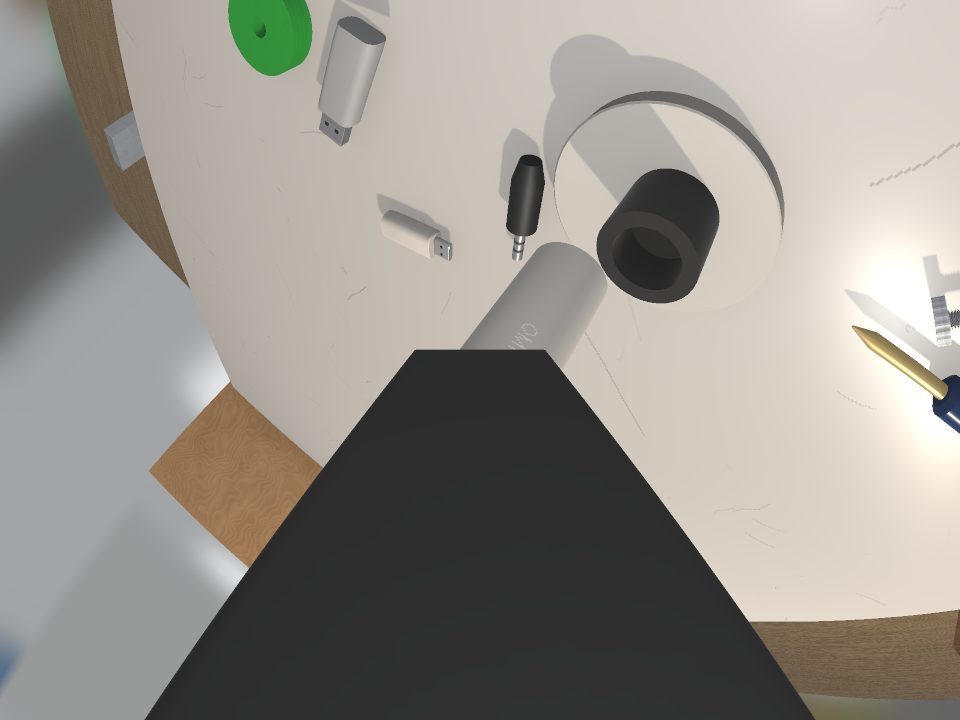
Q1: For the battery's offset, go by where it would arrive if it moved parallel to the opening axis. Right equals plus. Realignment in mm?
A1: 11 mm
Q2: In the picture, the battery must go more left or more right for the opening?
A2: More right
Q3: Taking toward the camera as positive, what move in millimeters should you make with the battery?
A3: -6 mm
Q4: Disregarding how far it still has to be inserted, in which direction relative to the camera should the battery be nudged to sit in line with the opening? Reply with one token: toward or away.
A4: away
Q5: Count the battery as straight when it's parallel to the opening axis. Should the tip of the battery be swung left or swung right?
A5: It should be swung right.
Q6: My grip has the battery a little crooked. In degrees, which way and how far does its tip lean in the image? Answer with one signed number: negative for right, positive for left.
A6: 2°
